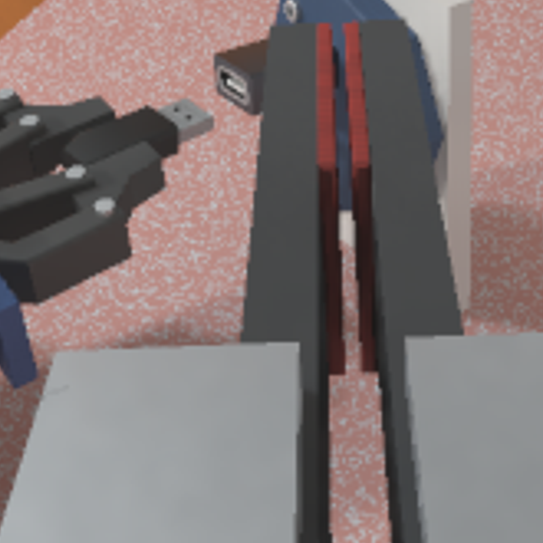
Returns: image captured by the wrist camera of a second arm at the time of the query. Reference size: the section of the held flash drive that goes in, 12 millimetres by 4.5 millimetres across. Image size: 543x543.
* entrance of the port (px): (233, 84)
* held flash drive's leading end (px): (199, 113)
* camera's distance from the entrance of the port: 33.1 cm
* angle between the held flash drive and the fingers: 10°
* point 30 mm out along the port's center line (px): (133, 116)
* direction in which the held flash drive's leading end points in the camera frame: [0.73, -0.32, 0.60]
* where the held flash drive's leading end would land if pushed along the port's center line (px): (234, 102)
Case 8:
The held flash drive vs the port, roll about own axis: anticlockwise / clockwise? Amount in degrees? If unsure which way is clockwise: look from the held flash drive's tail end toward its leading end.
Hard to tell from this view: somewhere between 16° clockwise and 19° anticlockwise. I'd look again from closer, or from another side.
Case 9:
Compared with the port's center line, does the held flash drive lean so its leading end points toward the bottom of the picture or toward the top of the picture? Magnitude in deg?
4° up
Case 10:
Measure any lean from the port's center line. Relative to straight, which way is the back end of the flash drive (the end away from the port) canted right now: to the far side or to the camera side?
Camera side
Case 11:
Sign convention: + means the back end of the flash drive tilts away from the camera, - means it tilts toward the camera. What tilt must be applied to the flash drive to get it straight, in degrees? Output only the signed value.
+8
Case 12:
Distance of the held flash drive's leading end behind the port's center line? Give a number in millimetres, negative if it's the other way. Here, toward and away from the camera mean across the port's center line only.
+2.4
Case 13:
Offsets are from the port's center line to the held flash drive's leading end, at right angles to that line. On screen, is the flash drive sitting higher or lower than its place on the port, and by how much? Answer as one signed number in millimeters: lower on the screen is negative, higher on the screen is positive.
-4.5 mm
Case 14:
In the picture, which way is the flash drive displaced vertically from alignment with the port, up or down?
Down
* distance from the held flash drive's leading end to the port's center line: 5.1 mm
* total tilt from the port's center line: 9°
